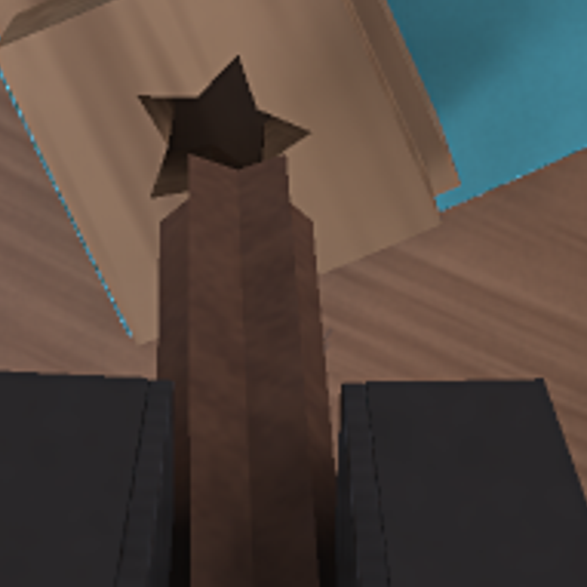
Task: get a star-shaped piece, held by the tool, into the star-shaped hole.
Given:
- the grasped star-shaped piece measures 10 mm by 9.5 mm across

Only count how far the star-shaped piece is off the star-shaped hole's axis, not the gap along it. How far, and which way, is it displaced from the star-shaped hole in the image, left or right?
1.5 mm right
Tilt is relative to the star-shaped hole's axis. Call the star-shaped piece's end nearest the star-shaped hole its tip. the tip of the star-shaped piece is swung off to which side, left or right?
left
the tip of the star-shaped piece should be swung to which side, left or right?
right
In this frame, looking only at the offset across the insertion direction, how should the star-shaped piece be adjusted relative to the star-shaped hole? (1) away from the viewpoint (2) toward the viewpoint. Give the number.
2
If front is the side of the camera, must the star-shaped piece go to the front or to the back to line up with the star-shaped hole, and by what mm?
To the front, 1.0 mm.
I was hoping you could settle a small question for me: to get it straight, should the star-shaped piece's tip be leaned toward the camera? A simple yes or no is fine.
No
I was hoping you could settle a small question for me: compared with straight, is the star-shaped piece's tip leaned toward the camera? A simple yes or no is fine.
Yes
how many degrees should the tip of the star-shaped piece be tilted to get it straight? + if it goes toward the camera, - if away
-21°
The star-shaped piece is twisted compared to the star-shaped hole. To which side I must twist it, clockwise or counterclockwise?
Counterclockwise
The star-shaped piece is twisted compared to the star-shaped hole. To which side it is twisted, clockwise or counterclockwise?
Clockwise
